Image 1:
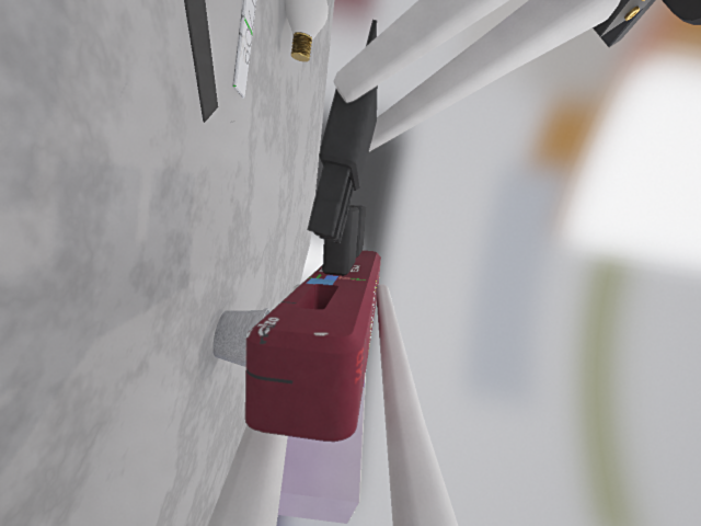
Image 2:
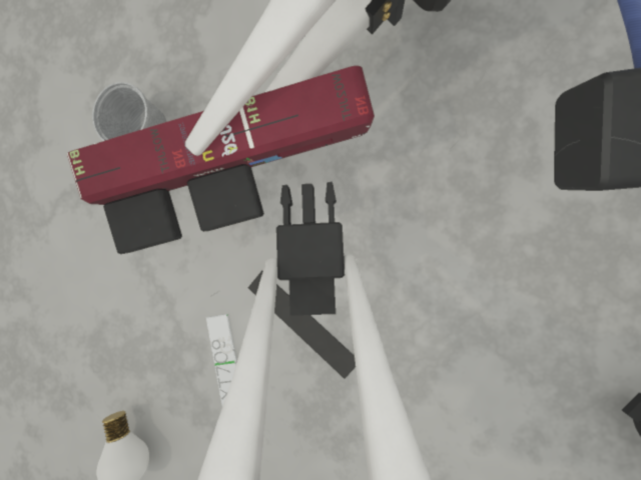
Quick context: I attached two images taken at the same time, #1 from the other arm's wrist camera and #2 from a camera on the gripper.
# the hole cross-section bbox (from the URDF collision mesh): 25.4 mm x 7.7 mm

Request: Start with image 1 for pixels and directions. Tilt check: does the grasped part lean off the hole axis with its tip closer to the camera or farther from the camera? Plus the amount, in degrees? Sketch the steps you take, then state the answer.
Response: If it were straight, the grasped part would be seen about 83° from end-on
It's seen about 94° from end-on
Its rear end leans 94 - 83 = 11° farther from the camera, so its tip points closer to the camera
Final answer: closer, 11°
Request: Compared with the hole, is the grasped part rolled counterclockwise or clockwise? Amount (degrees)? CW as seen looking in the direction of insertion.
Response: counterclockwise, 1°
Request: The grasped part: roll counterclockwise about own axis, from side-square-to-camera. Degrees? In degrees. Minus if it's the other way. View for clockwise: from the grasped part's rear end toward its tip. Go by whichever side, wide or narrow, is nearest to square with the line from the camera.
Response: -9
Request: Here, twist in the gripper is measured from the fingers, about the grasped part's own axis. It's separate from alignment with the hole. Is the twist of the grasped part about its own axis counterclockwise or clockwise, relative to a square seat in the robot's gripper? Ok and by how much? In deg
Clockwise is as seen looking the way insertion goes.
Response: counterclockwise, 6°
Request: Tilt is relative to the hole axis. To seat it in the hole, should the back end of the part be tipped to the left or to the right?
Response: left
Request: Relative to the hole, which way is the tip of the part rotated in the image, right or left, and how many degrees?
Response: Left, 11 degrees
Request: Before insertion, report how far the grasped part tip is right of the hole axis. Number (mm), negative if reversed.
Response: 0.8
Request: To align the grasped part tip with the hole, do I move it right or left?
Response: left
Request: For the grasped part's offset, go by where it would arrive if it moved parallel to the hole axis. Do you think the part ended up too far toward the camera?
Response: No
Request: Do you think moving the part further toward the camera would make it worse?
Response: No
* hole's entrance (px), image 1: [319, 295]
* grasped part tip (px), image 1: [325, 237]
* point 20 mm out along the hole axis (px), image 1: [323, 223]
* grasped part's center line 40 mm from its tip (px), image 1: [360, 99]
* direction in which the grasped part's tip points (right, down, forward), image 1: [-0.25, 0.97, -0.01]
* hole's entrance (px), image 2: [305, 148]
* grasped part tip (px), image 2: [307, 185]
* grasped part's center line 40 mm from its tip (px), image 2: [311, 277]
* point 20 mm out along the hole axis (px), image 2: [317, 192]
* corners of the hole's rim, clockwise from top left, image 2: [275, 154], [333, 137], [333, 142], [278, 157]
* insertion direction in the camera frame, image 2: [-0.26, -0.96, -0.05]
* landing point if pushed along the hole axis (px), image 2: [298, 149]
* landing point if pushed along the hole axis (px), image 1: [322, 292]
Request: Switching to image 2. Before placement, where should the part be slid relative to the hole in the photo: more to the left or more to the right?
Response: It should be slid more to the right.
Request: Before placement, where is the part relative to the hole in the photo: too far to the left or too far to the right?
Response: It's too far to the left.
